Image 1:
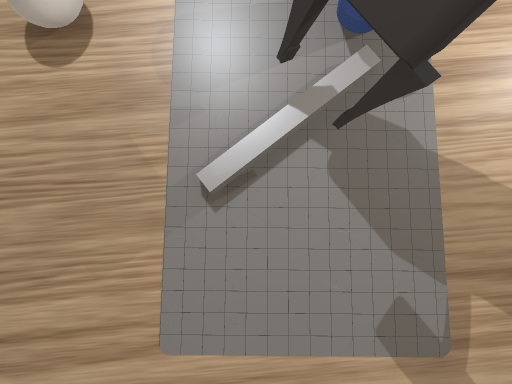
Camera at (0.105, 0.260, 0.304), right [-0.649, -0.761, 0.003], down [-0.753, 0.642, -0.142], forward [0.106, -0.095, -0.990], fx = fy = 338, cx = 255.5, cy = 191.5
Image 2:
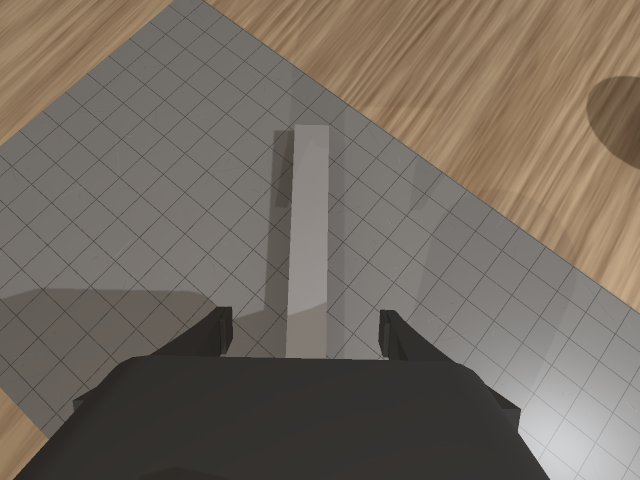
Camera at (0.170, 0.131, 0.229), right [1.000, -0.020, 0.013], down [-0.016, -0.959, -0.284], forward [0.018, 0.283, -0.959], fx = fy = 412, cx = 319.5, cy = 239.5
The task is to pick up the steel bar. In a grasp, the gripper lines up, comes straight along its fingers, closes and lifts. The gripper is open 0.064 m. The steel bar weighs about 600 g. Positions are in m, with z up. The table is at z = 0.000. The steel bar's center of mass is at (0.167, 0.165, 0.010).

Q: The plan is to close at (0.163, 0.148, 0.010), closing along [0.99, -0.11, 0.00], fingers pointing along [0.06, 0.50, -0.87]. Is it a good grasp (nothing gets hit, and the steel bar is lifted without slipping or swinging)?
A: Yes.
